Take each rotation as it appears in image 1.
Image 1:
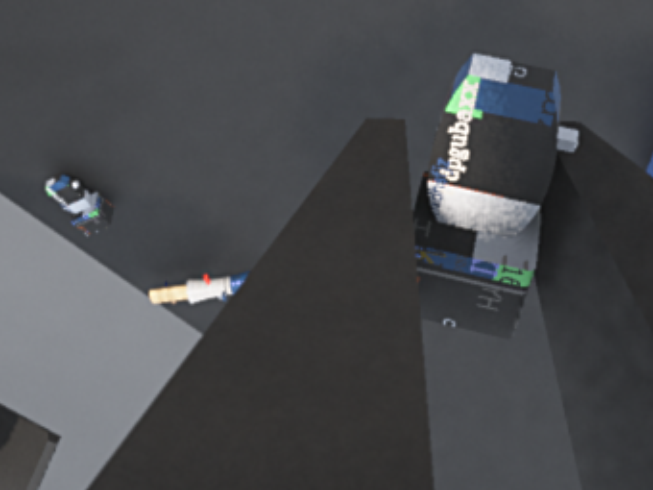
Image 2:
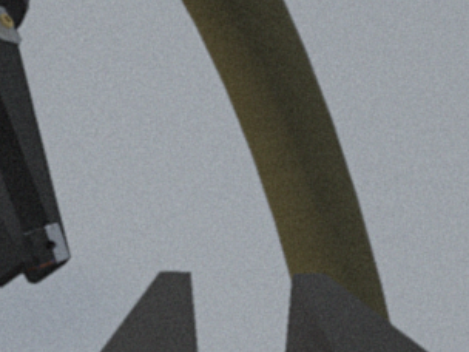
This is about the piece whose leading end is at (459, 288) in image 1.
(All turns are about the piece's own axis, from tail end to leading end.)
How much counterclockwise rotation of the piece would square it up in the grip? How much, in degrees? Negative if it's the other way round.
11.5
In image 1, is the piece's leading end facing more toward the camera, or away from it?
away
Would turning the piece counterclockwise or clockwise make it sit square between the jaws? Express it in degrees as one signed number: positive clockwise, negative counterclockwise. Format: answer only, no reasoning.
-11.5
